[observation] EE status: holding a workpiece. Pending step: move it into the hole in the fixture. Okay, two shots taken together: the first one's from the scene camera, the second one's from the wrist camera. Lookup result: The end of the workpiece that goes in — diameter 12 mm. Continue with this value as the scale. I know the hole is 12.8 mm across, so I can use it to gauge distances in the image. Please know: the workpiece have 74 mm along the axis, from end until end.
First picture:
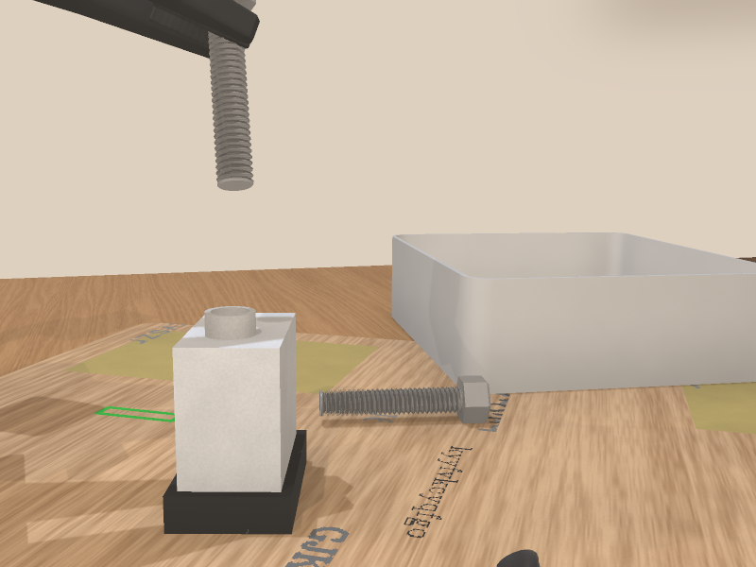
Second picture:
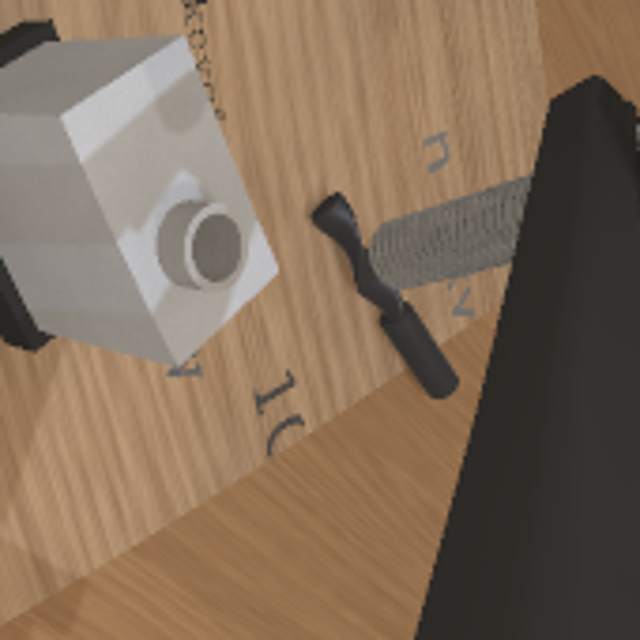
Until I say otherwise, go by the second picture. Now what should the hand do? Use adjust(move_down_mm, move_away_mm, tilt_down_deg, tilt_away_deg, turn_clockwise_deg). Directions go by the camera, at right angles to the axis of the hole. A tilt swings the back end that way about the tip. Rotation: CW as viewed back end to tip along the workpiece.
adjust(2.1, -1.4, 12, 17, 0)
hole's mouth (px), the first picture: (230, 311)
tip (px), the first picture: (235, 185)
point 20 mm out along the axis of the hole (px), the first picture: (228, 250)
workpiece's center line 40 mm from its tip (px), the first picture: (228, 69)
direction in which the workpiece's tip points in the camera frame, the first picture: [0.09, 0.98, -0.18]
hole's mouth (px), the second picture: (217, 247)
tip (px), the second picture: (397, 255)
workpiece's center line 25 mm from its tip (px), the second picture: (496, 226)
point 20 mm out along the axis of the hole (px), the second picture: (296, 257)
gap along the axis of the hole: 41 mm
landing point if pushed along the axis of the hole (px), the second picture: (223, 237)
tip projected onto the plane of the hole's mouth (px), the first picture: (237, 310)

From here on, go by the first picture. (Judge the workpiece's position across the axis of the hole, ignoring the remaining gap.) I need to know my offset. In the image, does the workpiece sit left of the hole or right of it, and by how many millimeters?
Right of it, 2 mm

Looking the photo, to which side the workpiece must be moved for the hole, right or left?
Left
